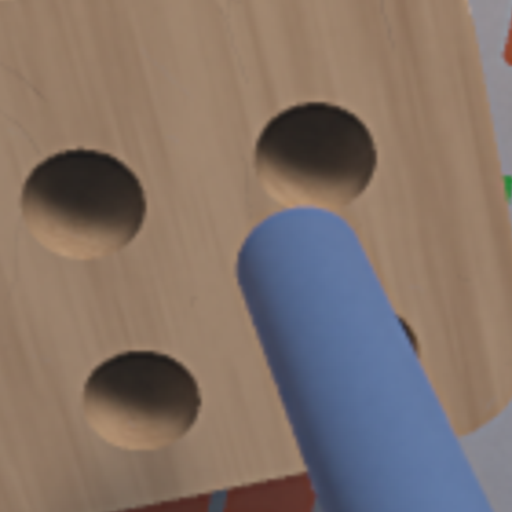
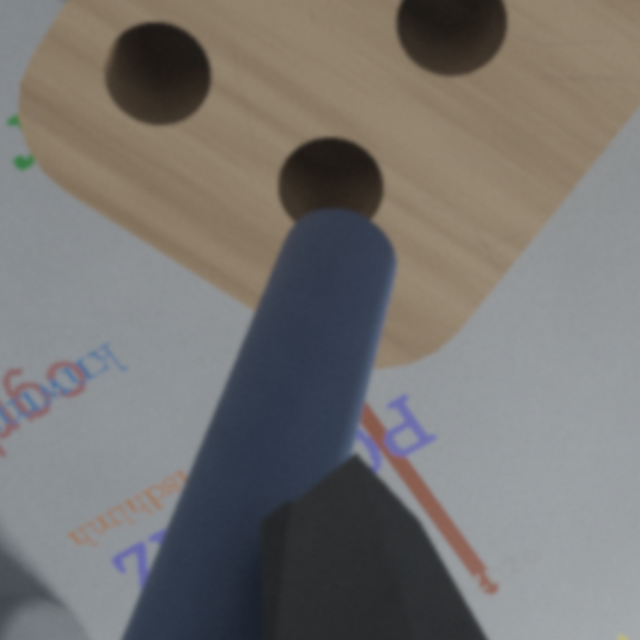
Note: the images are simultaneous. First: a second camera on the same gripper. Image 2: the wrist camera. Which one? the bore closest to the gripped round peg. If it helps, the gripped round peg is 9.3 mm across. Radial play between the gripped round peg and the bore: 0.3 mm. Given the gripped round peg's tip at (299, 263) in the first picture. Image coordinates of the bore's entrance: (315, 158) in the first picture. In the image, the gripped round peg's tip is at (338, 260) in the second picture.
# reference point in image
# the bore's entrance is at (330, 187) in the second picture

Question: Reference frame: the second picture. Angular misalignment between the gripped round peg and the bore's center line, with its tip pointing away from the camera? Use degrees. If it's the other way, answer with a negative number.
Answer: -7
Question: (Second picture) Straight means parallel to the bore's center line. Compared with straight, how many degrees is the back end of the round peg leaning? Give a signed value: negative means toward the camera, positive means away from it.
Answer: +7°
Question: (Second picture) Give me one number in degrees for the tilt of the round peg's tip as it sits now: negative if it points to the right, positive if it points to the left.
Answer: -7°
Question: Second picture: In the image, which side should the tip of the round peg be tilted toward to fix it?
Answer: Left
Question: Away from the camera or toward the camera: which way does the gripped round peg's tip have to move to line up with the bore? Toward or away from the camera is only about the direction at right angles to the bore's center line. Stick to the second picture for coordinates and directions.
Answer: Away
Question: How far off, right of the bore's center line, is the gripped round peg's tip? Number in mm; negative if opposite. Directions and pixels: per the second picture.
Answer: 1.2
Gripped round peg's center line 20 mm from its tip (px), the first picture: (361, 408)
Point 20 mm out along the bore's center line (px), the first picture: (323, 273)
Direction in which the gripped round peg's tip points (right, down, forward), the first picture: [-0.31, -0.43, 0.85]
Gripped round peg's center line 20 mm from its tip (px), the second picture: (288, 416)
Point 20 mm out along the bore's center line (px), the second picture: (321, 280)
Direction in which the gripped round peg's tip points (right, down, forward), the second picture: [0.19, -0.39, 0.90]
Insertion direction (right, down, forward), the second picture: [0.05, -0.29, 0.96]
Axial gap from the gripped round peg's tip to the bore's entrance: 18.7 mm
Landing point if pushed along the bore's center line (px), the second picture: (344, 176)
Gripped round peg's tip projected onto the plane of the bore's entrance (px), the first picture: (294, 157)
